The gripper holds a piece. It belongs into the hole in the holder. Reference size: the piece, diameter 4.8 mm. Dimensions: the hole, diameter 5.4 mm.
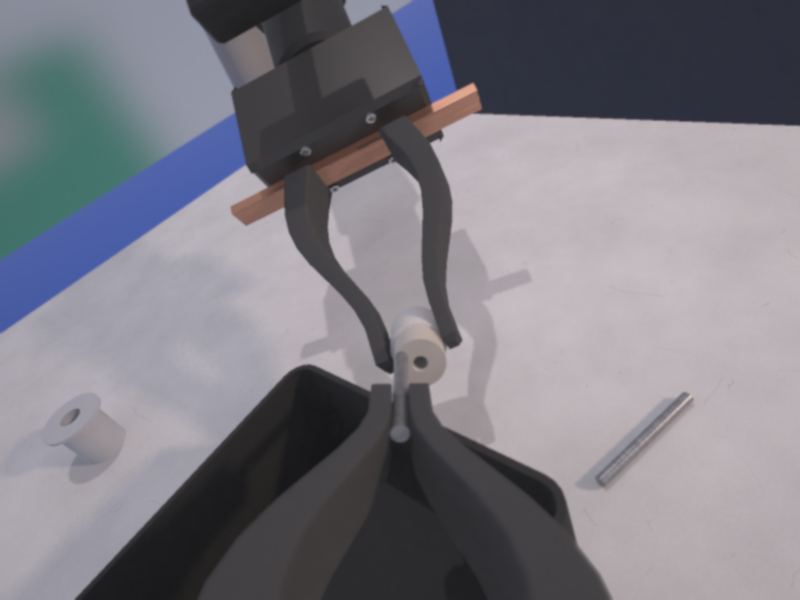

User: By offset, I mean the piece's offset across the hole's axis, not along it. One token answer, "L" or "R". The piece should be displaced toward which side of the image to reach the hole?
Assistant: R
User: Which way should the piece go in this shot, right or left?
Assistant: It should go right.
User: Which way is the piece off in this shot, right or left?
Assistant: It's off to the left.
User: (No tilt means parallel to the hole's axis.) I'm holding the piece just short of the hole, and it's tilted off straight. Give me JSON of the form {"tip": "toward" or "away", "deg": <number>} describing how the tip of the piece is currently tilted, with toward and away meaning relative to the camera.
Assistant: {"tip": "away", "deg": 2}
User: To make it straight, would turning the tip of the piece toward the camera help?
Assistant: Yes
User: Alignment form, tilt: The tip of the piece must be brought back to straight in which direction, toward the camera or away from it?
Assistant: The tip must be brought back 2° toward the camera.
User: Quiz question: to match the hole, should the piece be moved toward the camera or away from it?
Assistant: Away from it
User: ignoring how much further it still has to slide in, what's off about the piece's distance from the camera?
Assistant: it's too close
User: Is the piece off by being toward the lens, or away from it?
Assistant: Toward the lens, 6.2 mm.
